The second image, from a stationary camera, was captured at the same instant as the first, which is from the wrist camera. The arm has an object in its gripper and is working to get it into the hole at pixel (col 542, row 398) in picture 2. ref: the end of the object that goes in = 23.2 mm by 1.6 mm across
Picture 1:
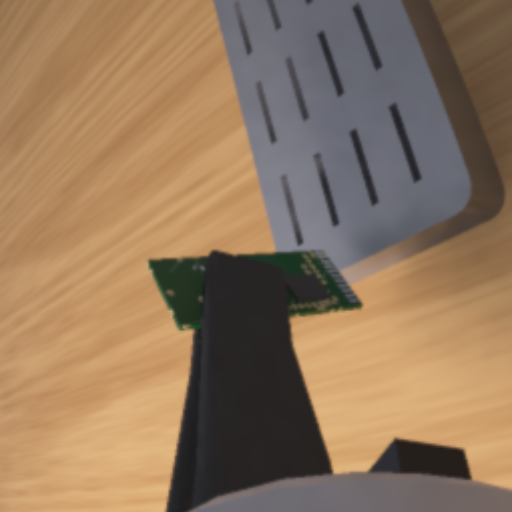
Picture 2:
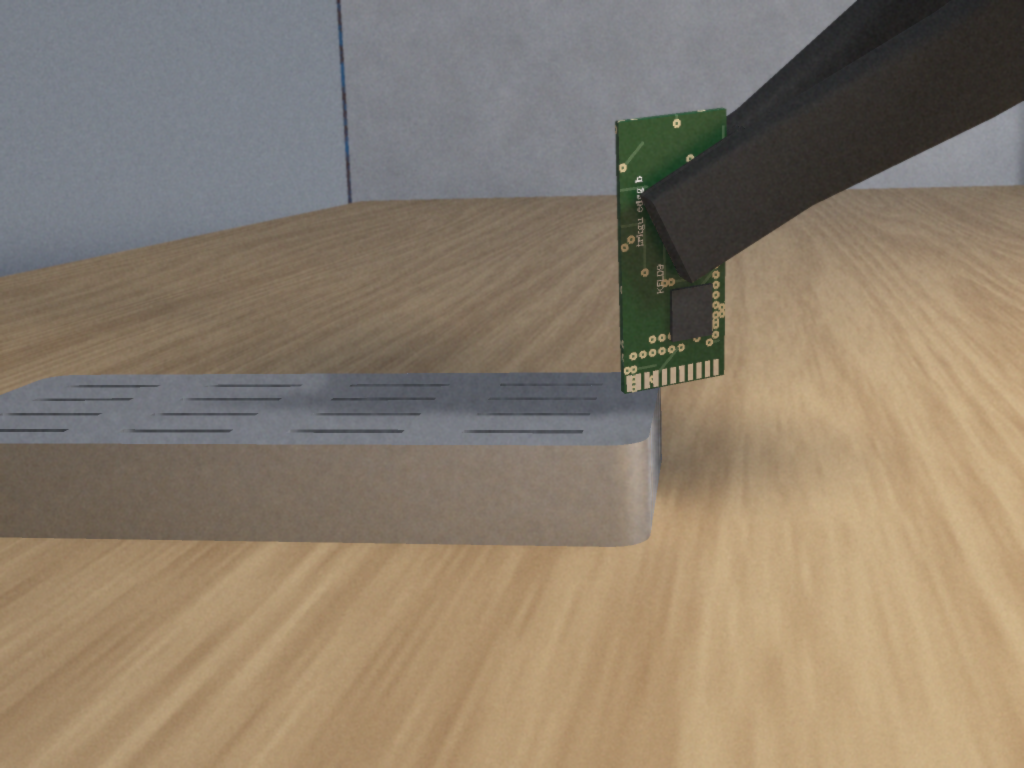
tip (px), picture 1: [342, 278]
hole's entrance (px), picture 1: [363, 166]
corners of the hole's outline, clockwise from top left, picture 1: [349, 132], [355, 127], [379, 202], [371, 206]
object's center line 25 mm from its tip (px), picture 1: [269, 284]
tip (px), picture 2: [673, 383]
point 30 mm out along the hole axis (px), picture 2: [538, 265]
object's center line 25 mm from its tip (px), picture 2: [672, 268]
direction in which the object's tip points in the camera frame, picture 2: [0.05, 0.93, 0.37]
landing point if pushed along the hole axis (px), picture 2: [673, 412]
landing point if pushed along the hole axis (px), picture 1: [355, 278]
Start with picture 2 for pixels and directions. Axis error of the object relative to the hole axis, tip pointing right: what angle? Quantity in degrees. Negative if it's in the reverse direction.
0
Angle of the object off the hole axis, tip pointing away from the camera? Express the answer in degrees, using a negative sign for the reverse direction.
11
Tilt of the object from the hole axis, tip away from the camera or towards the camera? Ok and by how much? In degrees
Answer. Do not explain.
11° away
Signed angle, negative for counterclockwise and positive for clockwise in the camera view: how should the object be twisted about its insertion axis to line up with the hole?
28°
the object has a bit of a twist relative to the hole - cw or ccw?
ccw
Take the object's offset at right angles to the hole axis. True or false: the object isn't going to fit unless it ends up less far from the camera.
False
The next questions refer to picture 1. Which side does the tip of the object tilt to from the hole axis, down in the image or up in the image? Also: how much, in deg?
5° up
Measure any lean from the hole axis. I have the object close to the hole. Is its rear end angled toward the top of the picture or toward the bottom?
Bottom
